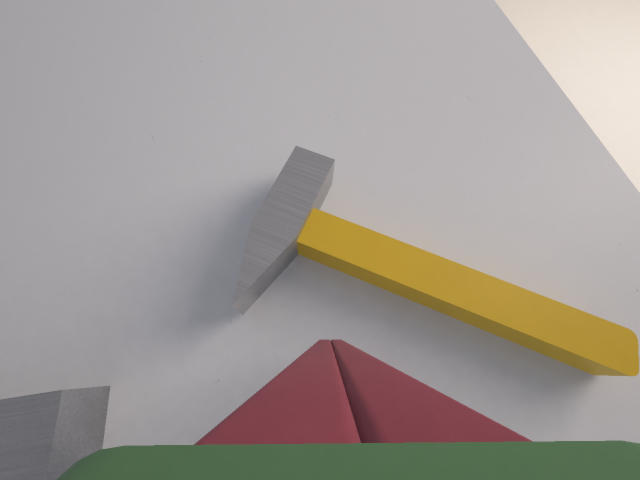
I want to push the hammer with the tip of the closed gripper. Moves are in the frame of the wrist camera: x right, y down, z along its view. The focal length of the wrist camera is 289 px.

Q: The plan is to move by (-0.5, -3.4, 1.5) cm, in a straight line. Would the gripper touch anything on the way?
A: No.

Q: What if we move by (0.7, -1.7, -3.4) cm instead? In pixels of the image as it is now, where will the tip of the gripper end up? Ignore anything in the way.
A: (353, 332)
